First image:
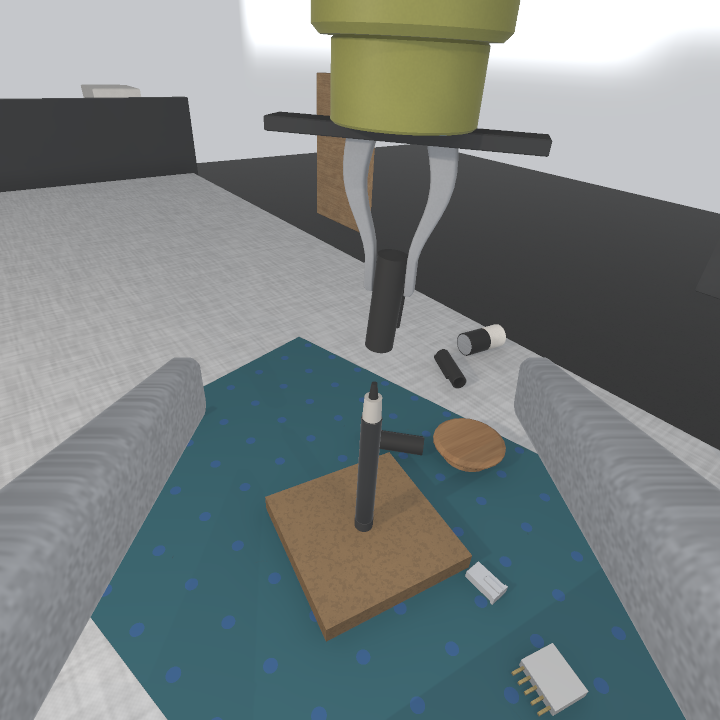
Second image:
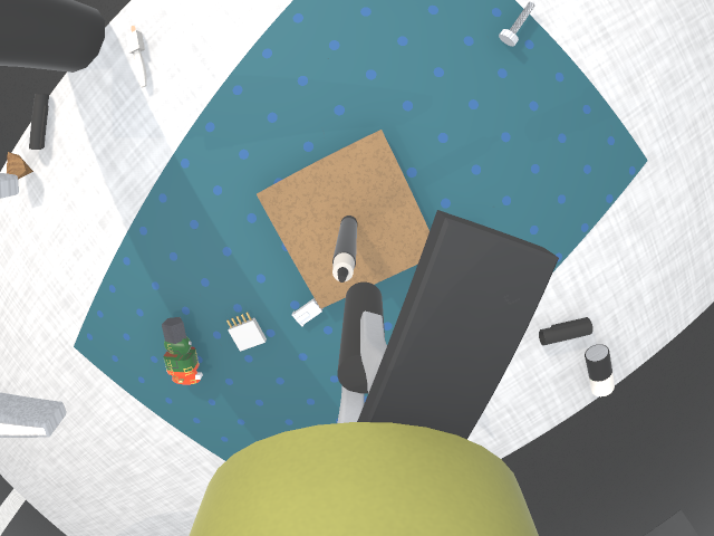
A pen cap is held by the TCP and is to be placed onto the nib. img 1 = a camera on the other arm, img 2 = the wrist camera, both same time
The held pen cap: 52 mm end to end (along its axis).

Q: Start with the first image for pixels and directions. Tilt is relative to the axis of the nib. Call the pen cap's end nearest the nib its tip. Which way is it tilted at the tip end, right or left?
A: left
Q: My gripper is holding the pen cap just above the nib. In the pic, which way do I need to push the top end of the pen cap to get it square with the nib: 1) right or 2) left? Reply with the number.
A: 2
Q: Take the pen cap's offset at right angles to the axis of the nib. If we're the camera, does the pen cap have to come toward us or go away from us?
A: toward us
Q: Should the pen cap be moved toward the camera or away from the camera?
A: toward the camera
